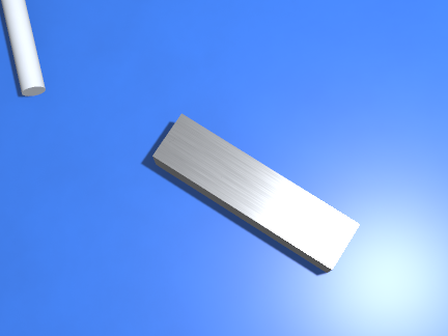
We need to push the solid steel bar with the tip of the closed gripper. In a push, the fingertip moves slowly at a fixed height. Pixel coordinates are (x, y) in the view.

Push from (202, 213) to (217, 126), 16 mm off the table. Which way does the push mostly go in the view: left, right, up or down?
up

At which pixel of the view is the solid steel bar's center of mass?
(254, 193)

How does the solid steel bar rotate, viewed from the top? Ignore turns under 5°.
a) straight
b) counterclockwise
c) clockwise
c
